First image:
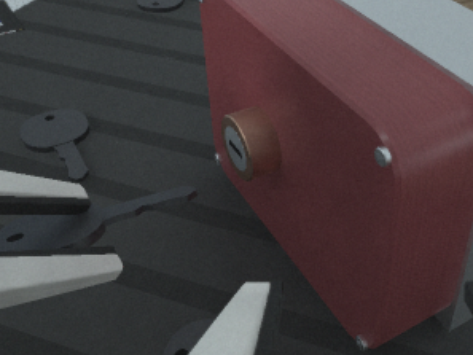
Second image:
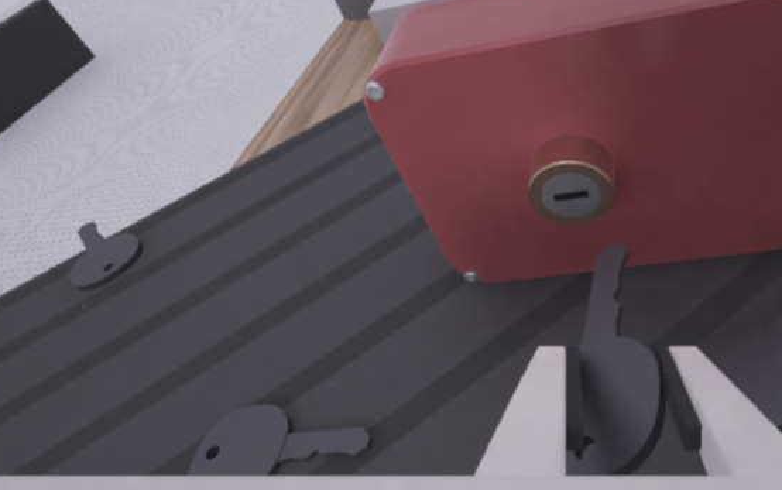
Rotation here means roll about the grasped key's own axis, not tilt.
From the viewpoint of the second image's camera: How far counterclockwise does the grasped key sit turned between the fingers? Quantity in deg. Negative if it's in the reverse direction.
31
